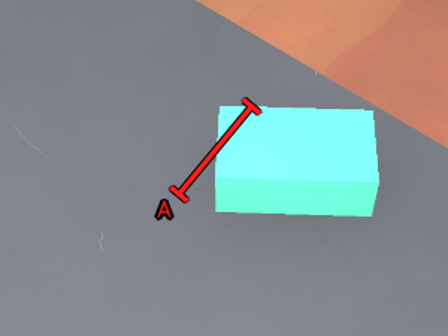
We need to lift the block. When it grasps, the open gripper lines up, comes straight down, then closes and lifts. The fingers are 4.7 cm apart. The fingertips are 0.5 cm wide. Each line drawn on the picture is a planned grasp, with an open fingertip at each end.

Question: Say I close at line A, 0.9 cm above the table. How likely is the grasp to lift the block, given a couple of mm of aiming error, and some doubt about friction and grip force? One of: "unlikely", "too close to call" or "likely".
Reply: unlikely
